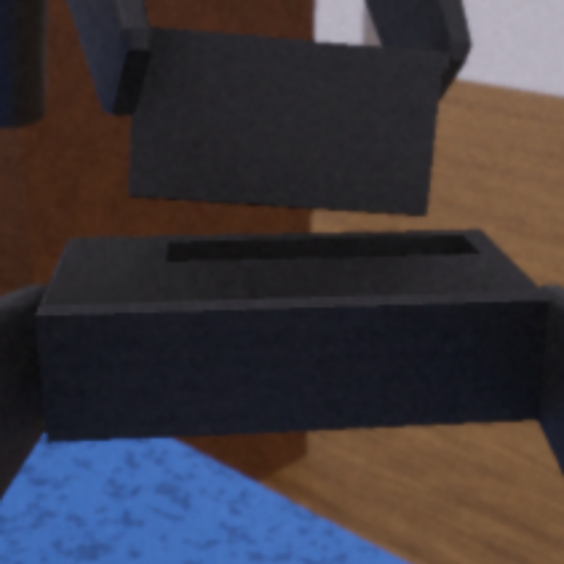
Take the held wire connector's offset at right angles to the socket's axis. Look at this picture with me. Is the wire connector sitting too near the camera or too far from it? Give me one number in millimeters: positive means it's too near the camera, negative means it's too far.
-7.4 mm

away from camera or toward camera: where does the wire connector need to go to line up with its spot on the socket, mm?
toward camera, 7.4 mm

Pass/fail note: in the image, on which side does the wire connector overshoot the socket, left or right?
Left

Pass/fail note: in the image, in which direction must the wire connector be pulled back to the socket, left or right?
Right

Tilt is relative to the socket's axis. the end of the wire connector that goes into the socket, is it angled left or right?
left

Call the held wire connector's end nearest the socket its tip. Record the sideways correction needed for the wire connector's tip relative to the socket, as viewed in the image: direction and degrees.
Right, 4°

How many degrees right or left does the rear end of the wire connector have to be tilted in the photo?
4° left.

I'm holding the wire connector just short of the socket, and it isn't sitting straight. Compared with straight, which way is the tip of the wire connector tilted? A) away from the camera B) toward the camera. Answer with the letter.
B

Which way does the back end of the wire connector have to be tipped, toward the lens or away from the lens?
Toward the lens

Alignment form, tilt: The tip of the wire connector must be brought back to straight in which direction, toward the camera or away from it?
The tip must be brought back 7° away from the camera.
